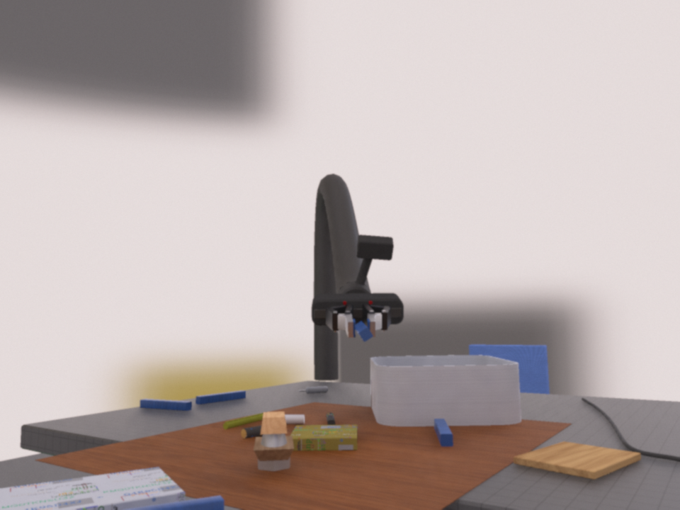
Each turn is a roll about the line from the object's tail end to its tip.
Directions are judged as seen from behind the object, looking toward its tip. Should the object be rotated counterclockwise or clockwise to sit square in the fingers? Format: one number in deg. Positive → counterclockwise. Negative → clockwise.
32
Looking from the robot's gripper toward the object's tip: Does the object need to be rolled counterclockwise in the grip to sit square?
Yes
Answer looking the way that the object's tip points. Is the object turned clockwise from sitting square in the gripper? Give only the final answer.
Yes
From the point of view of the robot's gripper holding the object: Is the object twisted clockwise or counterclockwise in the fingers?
Clockwise
